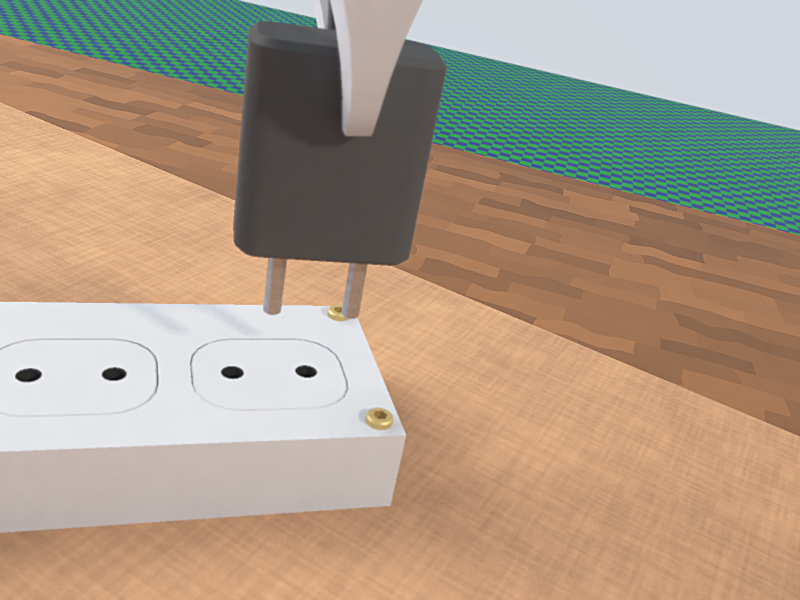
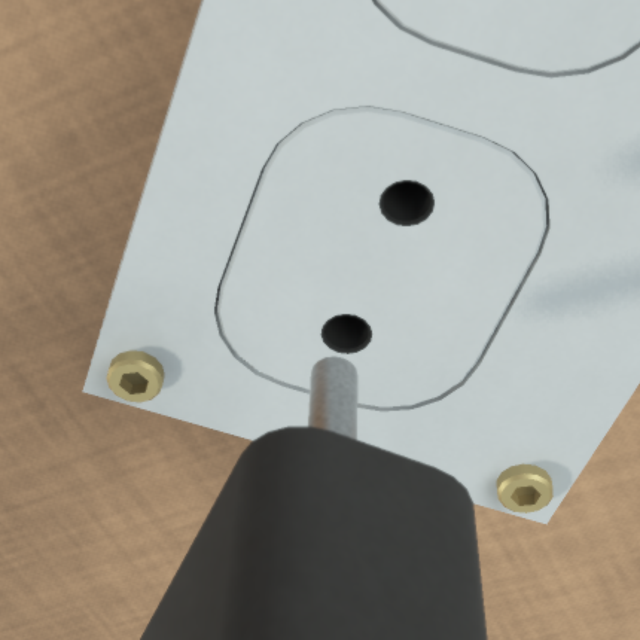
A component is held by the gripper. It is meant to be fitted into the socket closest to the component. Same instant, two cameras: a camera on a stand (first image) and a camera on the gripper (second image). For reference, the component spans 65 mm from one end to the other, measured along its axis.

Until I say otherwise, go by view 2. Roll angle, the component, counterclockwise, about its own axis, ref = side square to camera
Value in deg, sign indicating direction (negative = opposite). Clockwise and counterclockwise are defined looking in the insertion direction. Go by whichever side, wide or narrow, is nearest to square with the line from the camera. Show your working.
Across its tip, its midline runs from [276, 430] to [315, 444]
Square to the camera, that would run from [274, 435] to [317, 439]
So it's rolled about 20° clockwise
Answer: -20

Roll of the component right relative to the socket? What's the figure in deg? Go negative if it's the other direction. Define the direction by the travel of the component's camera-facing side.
+4

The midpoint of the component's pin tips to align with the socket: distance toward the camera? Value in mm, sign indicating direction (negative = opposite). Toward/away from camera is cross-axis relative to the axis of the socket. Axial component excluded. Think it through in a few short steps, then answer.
View 2: tip at [295, 437], socket at [375, 271]
View 1: tip at [311, 313], socket at [269, 371]
Let g be the gap along the axis, d the offset away from view 2's camera, and s the offset to the right in view 2
s ≈ -7.8 mm
In view 2 it looks 16.3 mm out along the axis: 0.59 g + 0.81 d + 0.04 s = 16.3
In view 1 it looks 8.3 mm across the axis (right is positive): 0.87 d - 0.49 s = 8.3
Solving: g = 21.1 mm, d = 5.1 mm
Answer: +5.1

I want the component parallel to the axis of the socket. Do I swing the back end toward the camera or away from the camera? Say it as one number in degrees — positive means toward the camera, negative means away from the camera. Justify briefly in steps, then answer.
If it were straight, the component would be seen about 44° from end-on
It's seen about 44° from end-on
Its back end leans 44 - 44 = 0°
Answer: 0
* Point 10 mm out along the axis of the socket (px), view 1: [273, 339]
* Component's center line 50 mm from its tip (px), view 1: [339, 112]
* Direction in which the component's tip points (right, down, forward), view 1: [-0.17, 0.87, 0.47]
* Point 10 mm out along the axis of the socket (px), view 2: [376, 328]
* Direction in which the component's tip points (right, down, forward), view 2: [0.09, -0.54, 0.84]
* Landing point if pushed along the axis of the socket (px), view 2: [304, 305]
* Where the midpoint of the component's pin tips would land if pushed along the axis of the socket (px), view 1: [301, 384]

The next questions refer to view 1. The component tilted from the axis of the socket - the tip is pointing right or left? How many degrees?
0°

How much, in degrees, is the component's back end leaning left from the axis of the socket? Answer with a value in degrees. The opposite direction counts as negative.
0

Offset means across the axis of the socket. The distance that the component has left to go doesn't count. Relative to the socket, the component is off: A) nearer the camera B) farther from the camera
A

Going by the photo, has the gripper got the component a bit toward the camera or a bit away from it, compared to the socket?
A bit toward the camera, 4.1 mm.
